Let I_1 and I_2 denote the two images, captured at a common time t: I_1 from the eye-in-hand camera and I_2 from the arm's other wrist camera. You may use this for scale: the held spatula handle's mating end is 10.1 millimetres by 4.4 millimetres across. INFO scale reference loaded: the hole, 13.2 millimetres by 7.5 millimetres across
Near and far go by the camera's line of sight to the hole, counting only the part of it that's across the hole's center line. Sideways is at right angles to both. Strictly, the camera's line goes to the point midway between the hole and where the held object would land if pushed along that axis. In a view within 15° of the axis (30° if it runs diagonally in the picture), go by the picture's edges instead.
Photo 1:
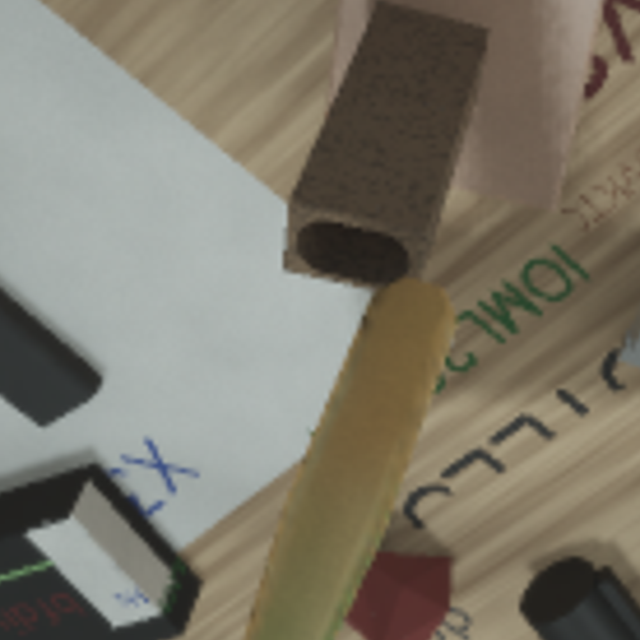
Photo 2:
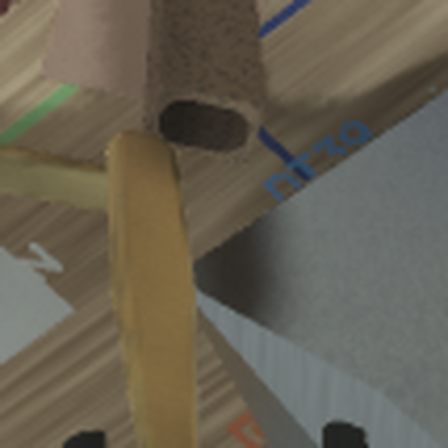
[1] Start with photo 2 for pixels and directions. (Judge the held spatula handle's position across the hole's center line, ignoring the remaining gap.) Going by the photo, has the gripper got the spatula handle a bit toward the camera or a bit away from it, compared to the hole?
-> A bit toward the camera, 1.0 mm.
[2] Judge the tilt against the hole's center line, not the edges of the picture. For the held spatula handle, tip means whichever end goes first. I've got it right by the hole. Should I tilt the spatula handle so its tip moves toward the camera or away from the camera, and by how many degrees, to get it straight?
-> Tip toward the camera, 4°
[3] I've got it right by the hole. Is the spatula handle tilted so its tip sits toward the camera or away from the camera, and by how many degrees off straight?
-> Tip away from the camera, 4°
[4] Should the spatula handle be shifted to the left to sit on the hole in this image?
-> No
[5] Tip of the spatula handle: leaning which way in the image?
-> Left
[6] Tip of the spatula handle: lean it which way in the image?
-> Right
